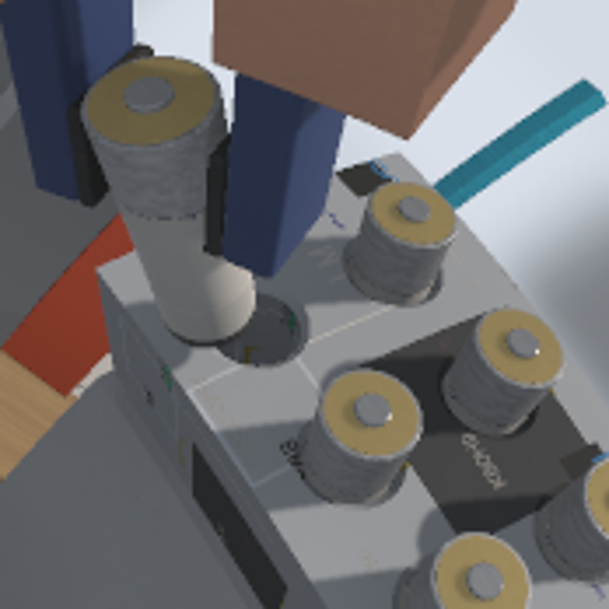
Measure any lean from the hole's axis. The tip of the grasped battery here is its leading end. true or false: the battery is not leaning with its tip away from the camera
false
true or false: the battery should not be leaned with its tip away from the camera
true
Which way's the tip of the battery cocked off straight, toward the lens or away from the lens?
Away
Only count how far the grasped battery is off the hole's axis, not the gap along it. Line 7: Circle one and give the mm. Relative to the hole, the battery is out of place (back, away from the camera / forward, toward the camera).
Forward, toward the camera, 2 mm
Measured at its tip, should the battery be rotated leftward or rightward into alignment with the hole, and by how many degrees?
Leftward, 7°
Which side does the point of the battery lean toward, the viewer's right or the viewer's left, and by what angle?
The viewer's right, 7°
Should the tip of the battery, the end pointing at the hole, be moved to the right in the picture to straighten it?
No
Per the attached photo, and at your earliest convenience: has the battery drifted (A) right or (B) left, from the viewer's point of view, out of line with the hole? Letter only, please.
B
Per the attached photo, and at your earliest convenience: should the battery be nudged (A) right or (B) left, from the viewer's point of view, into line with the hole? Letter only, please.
A
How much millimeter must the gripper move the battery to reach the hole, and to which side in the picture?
7 mm to the right
